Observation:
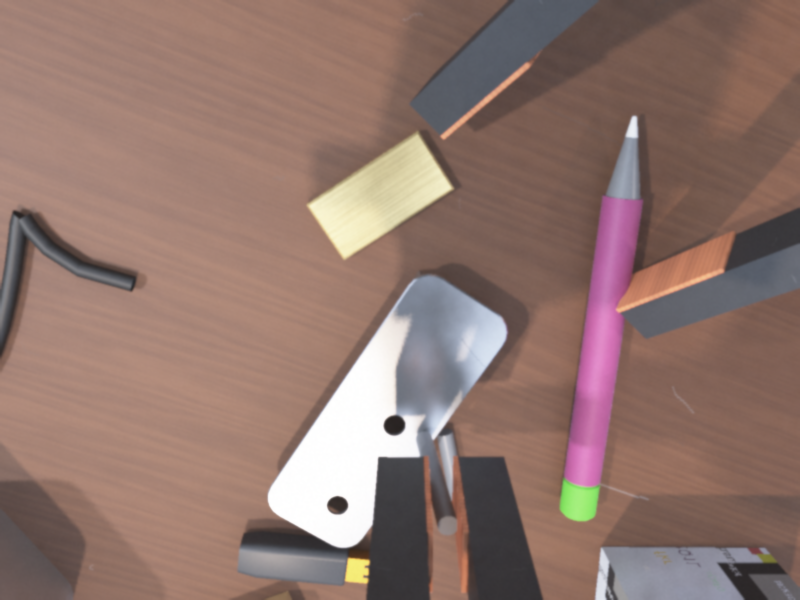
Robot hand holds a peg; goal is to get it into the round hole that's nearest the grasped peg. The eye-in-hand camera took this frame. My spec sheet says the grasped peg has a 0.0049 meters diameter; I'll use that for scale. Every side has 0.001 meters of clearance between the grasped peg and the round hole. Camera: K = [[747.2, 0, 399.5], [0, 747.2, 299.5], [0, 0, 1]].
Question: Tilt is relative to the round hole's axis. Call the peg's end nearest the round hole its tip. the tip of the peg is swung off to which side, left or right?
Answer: left
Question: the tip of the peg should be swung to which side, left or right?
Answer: right
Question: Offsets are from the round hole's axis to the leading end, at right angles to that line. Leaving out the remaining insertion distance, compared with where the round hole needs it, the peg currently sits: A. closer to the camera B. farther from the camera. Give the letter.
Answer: B
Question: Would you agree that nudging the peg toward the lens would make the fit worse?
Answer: No
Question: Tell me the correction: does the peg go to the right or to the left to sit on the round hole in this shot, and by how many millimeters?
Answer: To the left, 8.0 millimeters
